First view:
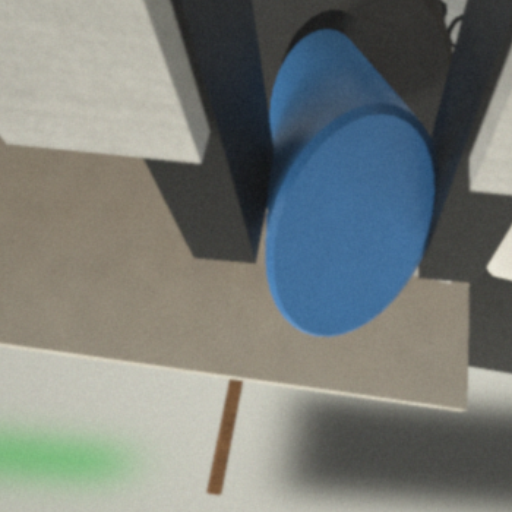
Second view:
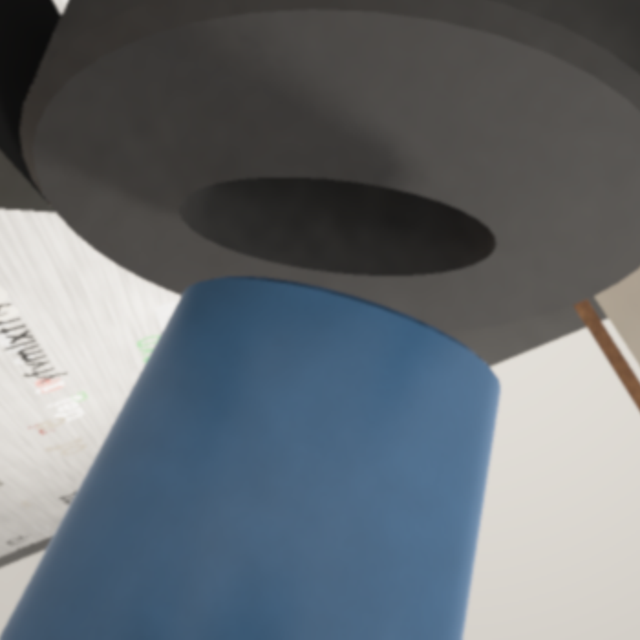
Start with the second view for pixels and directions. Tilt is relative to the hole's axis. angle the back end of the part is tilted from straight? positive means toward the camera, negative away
+8°
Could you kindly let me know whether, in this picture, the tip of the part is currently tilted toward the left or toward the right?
The tip is tilted toward the right.
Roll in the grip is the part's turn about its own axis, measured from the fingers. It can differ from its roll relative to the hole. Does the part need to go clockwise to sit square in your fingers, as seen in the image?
No
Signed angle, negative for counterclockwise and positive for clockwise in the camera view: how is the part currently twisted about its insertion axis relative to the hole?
-3°
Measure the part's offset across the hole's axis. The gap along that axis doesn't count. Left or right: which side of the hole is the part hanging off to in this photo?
right
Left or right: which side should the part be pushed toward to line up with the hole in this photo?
left
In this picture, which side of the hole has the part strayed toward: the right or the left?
It has strayed toward the right.
